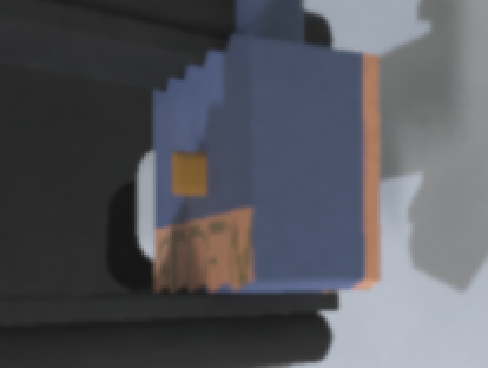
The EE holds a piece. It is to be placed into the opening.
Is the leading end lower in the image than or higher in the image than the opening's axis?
higher

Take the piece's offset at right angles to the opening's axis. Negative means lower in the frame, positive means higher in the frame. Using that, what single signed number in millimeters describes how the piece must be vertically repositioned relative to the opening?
-1.5 mm

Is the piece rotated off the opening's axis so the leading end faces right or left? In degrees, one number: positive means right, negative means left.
-1

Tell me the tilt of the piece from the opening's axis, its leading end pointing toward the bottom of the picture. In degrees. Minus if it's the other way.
1

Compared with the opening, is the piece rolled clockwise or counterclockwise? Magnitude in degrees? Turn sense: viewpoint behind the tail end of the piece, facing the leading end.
counterclockwise, 2°

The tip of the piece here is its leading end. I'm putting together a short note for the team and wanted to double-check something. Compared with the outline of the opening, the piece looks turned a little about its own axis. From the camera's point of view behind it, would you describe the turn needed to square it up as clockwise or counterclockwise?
Clockwise

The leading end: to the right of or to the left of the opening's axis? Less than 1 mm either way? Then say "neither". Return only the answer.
left

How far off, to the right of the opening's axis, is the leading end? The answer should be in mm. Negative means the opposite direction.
-2.3
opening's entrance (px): (144, 235)
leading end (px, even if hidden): (172, 206)
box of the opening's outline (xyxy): [106, 179, 181, 291]
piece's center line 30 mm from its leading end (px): (304, 166)
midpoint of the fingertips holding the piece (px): (281, 192)

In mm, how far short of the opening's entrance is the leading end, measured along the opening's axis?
Hard to tell from nearly end-on: probably 15 to 28 mm. A side view would settle it.
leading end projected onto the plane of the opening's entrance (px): (118, 219)
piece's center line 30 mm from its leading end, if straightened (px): (298, 176)
